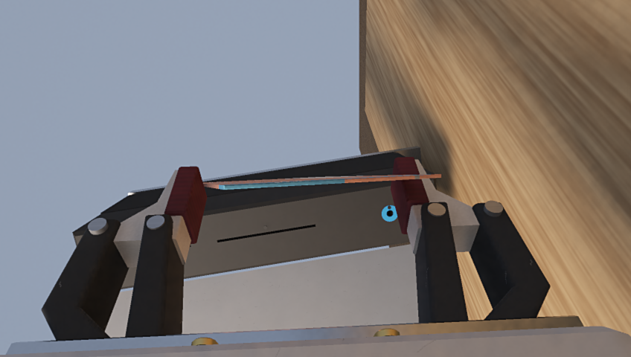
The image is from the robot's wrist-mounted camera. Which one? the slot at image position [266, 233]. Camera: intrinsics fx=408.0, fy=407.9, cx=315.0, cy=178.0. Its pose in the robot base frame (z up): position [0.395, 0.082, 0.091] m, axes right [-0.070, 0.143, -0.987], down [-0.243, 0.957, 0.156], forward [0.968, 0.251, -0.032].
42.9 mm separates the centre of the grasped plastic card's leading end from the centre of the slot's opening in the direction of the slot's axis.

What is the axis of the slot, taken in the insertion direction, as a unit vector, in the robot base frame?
[1.00, 0.04, 0.00]
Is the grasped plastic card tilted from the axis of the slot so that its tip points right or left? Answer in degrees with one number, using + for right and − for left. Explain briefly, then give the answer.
Tip at [262, 180]
50 mm back along its center line: [296, 180]
If it were straight, that would be at [251, 214]
The difference has a component of 45.5 px right
At about 3.24 px/mm, that's 45.5 / 3.24 = 14.0 mm
Its back end leans asin(14.0 / 50) = 16° that way, so its tip points left
=> -16
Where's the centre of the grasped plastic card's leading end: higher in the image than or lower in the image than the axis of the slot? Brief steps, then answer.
Tip at [262, 180], slot at [266, 233]
Gap along the axis ≈ 42.9 mm
Pushed straight in, it lands at [267, 164]
Its miss has a component of 69.4 px toward the top of the picture
Scale that way ≈ 1.8 px/mm
Offset = 69.4 / 1.8 = 38.6 mm
=> Higher
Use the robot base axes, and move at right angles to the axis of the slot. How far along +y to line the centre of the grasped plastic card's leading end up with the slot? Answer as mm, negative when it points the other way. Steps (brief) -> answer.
Move right ≈ -1.3 mm, along [-0.01, 0.15, -0.99]
Move toward the bottom of the picture ≈ 38.6 mm, along [-0.04, 0.99, 0.15]
y: -1.3 × 0.15 + 38.6 × 0.99 = 38.0 mm
=> 38.0
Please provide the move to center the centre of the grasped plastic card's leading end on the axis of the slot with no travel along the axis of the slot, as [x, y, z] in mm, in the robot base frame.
[-1.6, 38.0, 7.0]
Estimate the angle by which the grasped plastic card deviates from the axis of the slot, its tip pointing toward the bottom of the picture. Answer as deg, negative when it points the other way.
11
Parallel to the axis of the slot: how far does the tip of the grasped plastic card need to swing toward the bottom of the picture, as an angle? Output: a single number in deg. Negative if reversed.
-11
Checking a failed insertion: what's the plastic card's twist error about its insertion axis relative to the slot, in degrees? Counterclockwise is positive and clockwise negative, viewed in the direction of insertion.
-8°
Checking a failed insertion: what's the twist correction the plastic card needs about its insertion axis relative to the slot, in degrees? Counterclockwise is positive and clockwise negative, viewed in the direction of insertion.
8°
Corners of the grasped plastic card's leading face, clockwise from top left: [199, 182], [318, 177], [318, 179], [200, 185]
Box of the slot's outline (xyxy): [218, 224, 314, 242]
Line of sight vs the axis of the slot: 20 deg
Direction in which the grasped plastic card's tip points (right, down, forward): [-0.34, 0.00, 0.94]
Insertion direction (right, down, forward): [-0.06, -0.20, 0.98]
